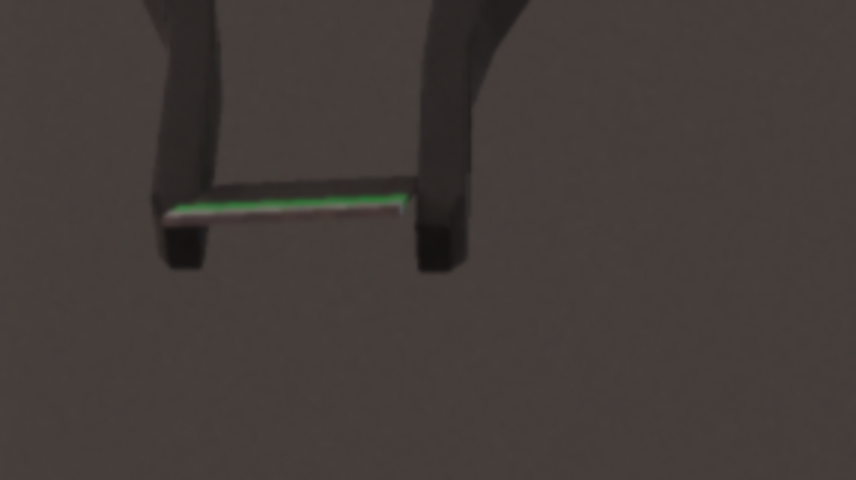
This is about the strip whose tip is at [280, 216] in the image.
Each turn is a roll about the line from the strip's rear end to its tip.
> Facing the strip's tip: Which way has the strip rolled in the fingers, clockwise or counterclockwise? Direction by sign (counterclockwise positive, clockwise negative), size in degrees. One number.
3.0
